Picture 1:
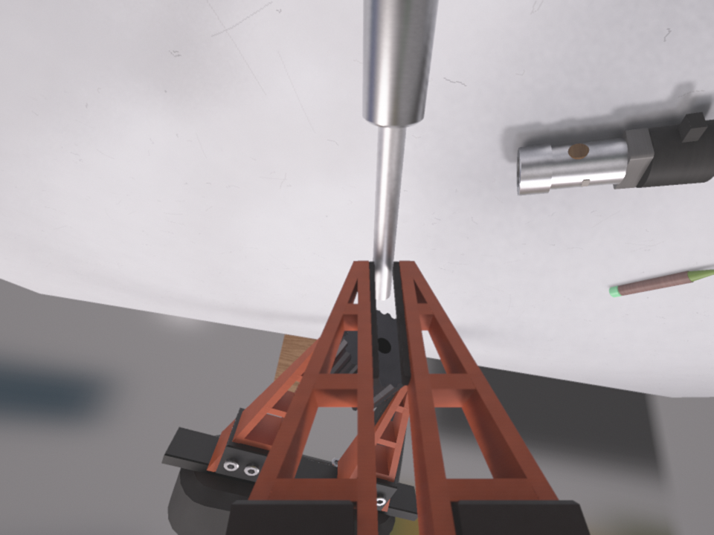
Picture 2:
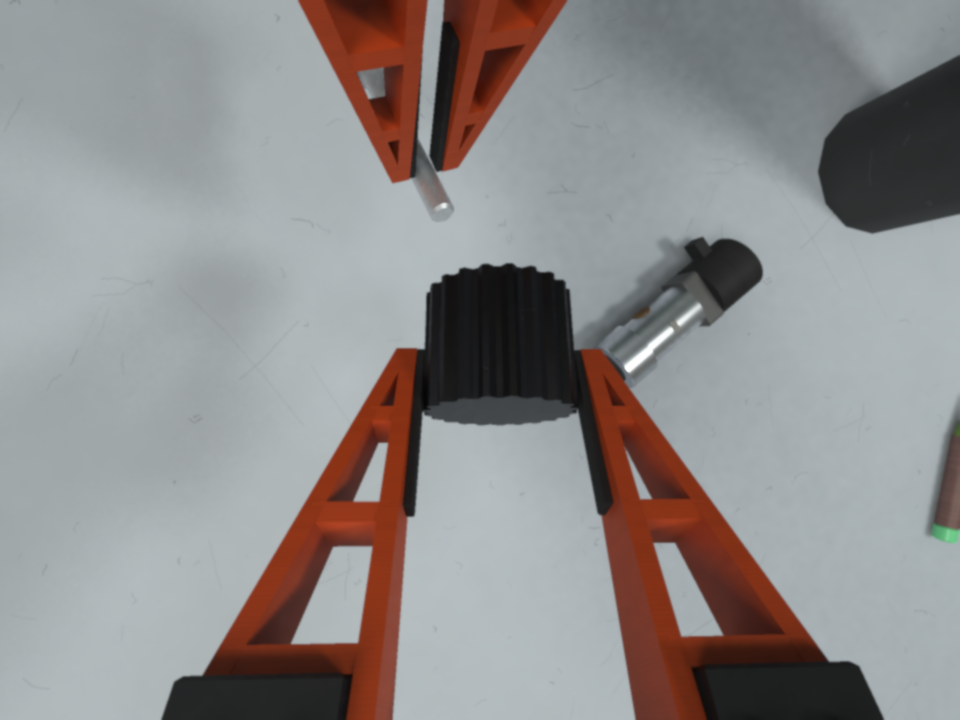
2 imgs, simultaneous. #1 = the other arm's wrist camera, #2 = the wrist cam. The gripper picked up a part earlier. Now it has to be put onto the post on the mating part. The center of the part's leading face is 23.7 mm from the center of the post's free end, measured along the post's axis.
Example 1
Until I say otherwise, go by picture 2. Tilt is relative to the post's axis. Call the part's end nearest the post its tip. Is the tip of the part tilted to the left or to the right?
The tip is tilted to the right.

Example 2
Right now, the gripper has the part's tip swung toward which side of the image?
Right

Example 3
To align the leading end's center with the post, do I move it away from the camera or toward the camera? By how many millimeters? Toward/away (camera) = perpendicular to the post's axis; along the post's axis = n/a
0.2 mm away

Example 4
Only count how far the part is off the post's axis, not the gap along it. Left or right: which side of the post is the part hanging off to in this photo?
right

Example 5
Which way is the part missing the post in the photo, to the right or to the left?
It's missing it to the right.
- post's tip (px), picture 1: [380, 294]
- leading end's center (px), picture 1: [383, 345]
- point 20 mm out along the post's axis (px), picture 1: [378, 336]
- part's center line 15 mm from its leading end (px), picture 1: [365, 364]
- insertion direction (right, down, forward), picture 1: [0.00, -0.74, -0.67]
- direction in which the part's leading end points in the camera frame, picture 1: [0.39, -0.61, -0.68]
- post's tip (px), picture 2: [443, 214]
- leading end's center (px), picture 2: [497, 299]
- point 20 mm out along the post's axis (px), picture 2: [481, 289]
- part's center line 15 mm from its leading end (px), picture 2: [499, 371]
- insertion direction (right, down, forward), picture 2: [-0.41, -0.86, 0.31]
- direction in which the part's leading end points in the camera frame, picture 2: [-0.01, -0.96, 0.29]
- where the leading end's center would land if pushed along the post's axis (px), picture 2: [451, 209]
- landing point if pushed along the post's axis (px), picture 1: [387, 297]
